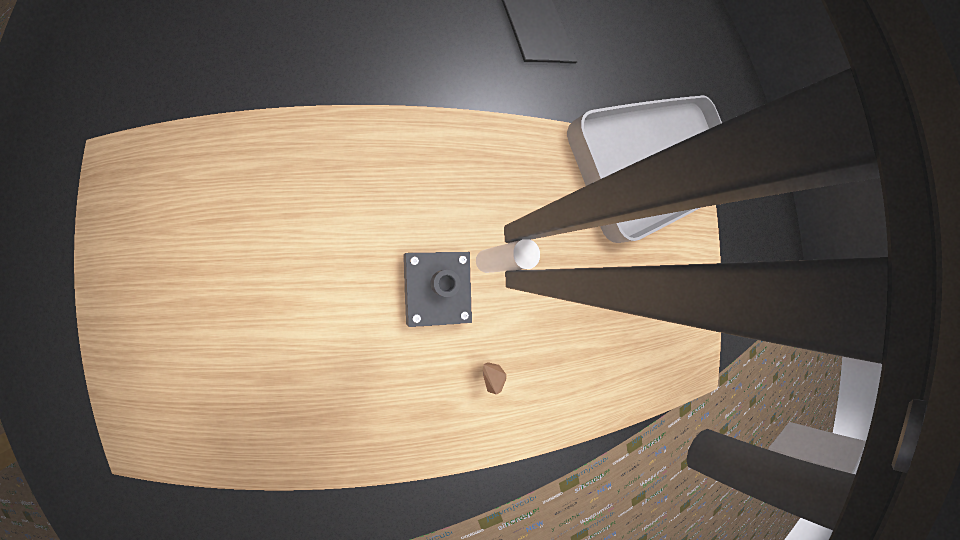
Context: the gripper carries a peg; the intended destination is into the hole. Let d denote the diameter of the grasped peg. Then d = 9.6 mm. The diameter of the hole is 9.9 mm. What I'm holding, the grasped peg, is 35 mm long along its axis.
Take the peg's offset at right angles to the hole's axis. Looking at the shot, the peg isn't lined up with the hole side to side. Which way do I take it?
Right
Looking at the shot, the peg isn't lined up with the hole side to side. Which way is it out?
Left
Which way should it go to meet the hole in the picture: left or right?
Right
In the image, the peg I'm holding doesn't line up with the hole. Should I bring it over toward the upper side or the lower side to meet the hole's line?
lower
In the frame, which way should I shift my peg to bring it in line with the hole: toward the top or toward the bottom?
bottom
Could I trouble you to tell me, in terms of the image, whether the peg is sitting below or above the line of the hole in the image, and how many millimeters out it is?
Above, 10.5 mm
